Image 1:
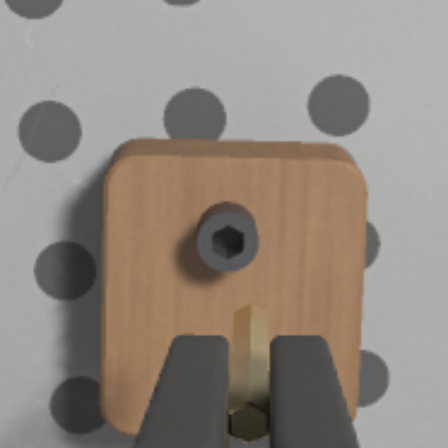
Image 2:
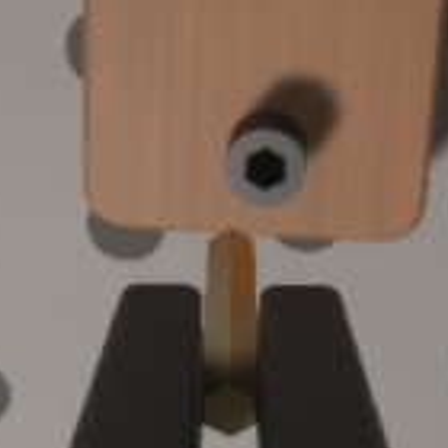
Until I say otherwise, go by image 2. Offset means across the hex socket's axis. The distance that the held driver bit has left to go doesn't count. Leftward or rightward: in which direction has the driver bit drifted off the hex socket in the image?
Leftward
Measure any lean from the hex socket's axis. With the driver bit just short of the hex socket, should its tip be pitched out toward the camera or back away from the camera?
Out toward the camera
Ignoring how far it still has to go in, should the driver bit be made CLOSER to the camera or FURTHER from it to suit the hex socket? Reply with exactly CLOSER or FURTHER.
FURTHER
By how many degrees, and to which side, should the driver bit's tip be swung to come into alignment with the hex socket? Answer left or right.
2.9 degrees, right
